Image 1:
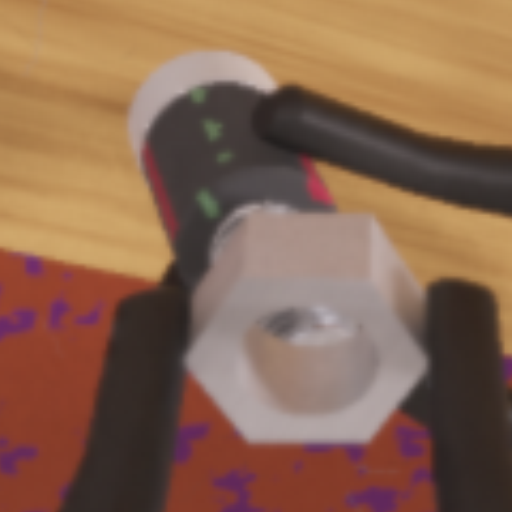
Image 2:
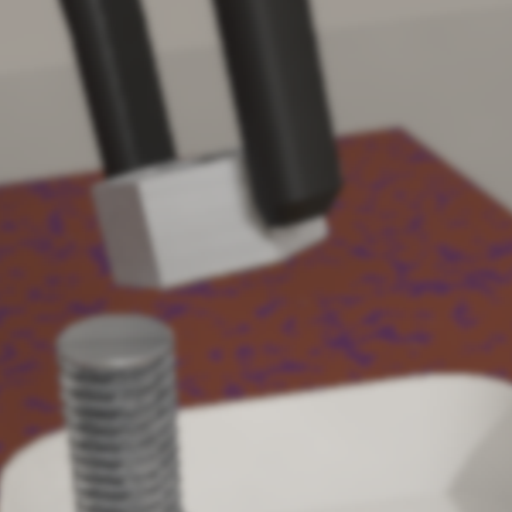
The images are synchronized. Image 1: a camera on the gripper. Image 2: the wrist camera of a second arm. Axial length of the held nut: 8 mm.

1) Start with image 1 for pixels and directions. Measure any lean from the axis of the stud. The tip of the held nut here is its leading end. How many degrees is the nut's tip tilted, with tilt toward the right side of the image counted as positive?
17°
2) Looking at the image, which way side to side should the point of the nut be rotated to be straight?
Left
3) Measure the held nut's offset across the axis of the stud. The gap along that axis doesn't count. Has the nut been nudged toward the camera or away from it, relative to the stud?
Toward it
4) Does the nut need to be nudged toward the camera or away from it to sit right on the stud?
Away from it
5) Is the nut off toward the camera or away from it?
toward
